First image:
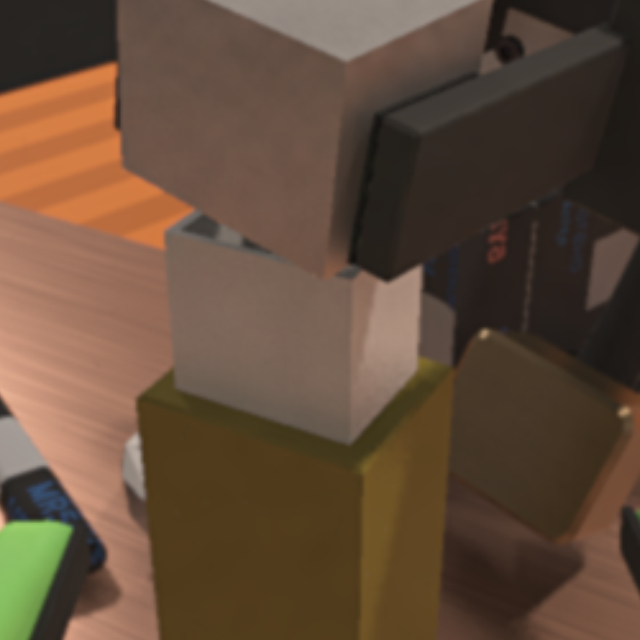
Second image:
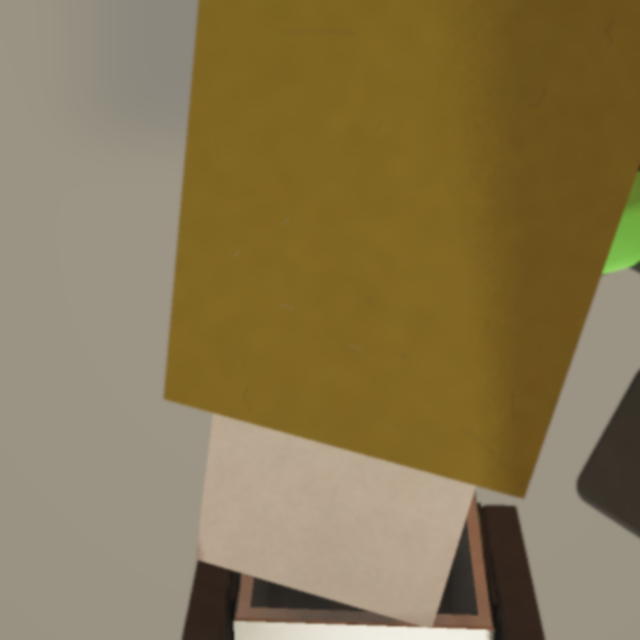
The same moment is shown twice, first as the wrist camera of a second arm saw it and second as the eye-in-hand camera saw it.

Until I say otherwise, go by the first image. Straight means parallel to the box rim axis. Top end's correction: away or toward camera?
away

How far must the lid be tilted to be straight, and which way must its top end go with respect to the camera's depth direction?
6.9 degrees, top end away from the camera

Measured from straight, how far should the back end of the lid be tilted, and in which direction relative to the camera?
6.9°, away from the camera

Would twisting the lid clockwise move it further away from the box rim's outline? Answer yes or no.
Yes

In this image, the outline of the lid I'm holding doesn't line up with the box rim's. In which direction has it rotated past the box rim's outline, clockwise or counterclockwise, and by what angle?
Clockwise, 11.2°.

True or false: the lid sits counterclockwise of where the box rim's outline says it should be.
False.

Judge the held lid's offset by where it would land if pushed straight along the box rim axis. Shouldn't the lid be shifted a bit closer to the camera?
No

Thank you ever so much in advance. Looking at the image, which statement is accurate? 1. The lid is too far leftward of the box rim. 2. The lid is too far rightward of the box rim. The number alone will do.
1

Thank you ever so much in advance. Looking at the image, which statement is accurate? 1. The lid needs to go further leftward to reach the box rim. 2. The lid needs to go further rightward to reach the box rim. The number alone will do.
2

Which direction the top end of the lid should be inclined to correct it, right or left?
It should be inclined to the left.

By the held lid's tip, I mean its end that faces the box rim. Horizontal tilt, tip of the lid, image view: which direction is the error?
Left
